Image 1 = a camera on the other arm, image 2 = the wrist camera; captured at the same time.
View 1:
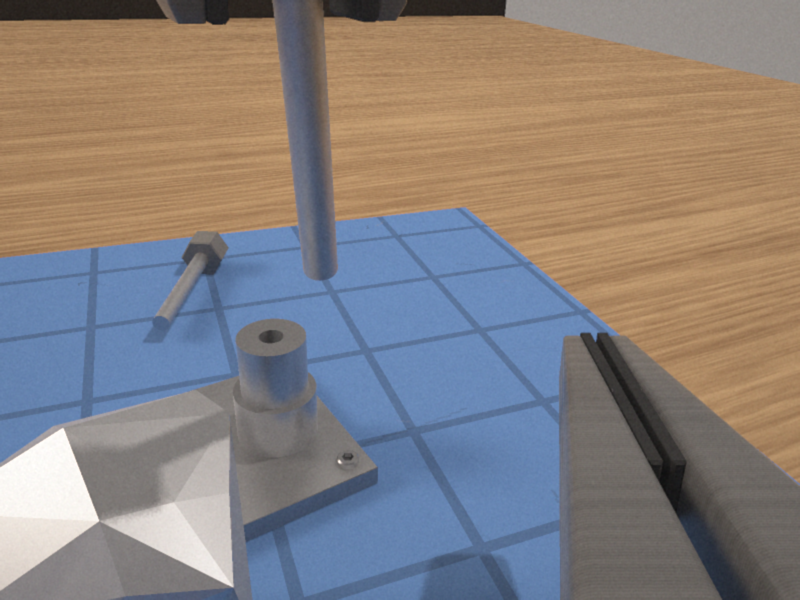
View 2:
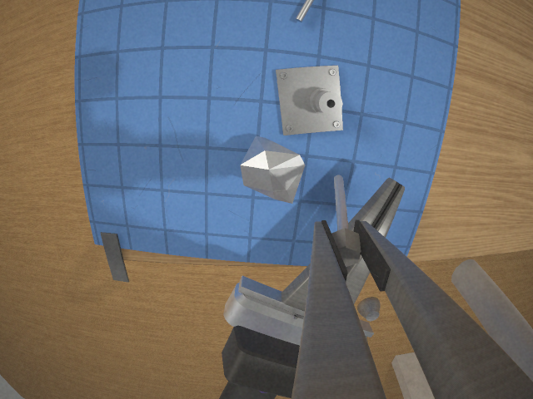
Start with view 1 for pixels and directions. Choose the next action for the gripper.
Swing the held part's back end 3.2° to the right and 18.7° further from the camera, pivoting on its tip. Shift the held part 10.2 mm to the left and 40.8 mm further from the camera. Then guide it straight in.
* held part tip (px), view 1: (320, 268)
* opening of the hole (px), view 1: (271, 336)
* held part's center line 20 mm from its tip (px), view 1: (312, 168)
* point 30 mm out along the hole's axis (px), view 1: (262, 221)
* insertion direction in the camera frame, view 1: [-0.04, 0.87, 0.49]
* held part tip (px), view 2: (338, 178)
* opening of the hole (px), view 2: (330, 103)
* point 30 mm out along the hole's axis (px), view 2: (342, 107)
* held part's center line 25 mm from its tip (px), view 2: (341, 206)
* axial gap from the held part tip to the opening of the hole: 38.5 mm
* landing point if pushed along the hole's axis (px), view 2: (325, 161)
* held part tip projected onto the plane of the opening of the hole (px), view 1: (325, 447)
